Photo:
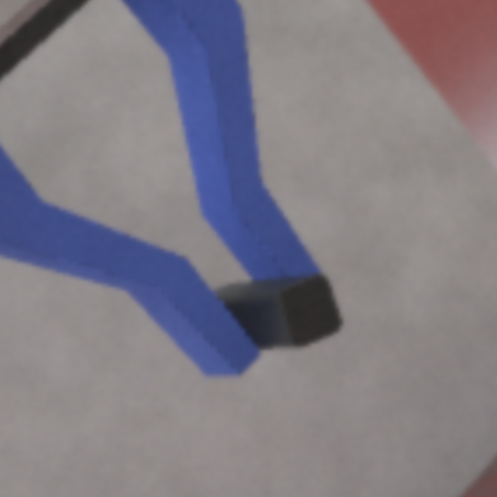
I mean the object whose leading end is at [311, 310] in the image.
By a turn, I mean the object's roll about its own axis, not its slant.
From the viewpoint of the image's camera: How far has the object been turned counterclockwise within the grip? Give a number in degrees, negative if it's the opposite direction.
-22.0
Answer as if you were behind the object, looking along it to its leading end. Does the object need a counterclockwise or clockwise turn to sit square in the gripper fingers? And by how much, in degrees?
clockwise, 22.0°
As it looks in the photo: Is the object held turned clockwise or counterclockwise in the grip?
clockwise
